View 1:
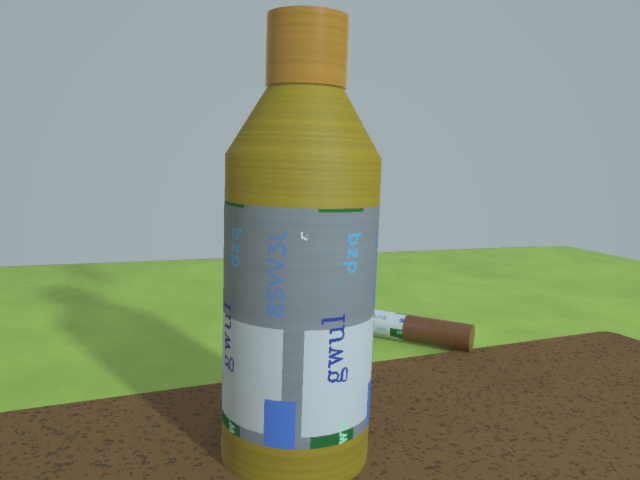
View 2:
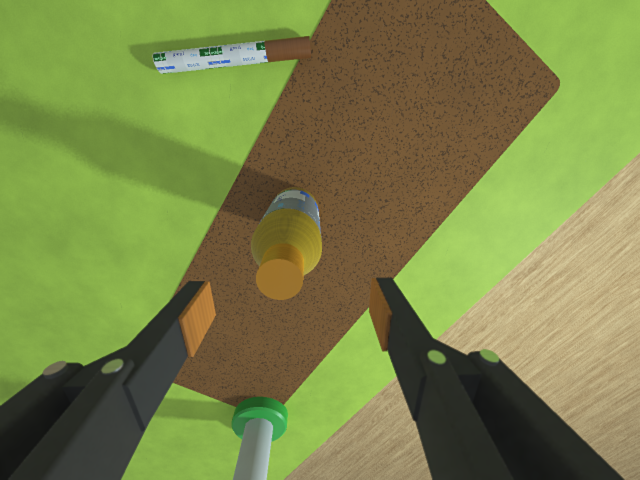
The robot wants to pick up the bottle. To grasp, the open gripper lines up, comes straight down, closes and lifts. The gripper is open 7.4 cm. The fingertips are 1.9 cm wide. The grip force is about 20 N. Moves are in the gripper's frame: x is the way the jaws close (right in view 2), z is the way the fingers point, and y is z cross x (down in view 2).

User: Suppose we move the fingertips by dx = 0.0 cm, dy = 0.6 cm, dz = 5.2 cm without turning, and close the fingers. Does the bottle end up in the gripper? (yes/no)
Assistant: yes

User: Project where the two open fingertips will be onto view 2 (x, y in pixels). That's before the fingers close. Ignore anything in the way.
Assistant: (241, 260) and (351, 258)

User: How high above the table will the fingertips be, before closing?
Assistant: 13.5 cm
